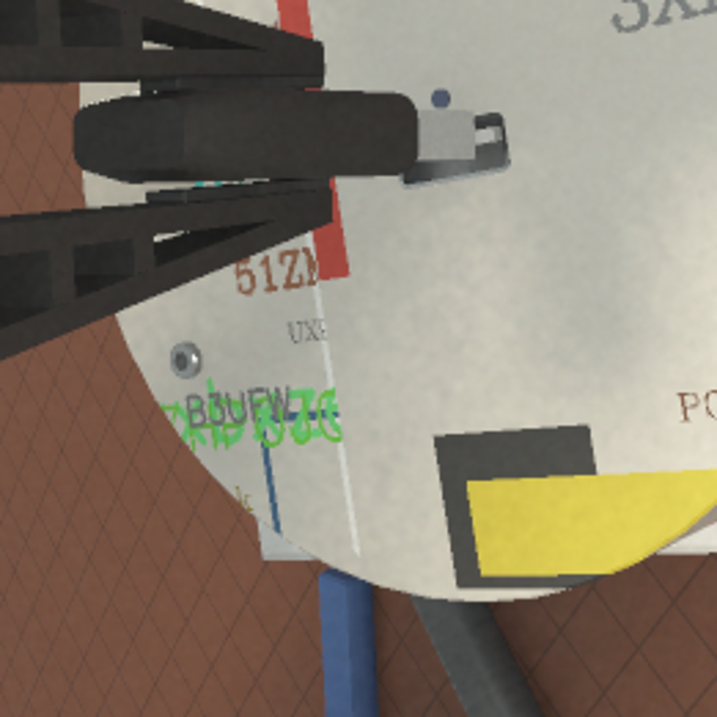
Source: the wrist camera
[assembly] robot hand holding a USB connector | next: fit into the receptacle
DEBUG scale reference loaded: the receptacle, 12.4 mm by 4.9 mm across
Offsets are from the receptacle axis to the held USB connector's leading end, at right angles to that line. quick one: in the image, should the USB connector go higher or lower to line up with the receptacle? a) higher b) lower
b

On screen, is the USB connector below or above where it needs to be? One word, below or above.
above

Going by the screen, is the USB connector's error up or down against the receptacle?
The error is up on the screen.

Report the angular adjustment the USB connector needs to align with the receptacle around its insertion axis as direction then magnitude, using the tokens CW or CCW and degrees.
CCW 7

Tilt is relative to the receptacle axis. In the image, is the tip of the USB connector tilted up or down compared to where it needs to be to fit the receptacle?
down

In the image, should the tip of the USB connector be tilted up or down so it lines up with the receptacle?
up
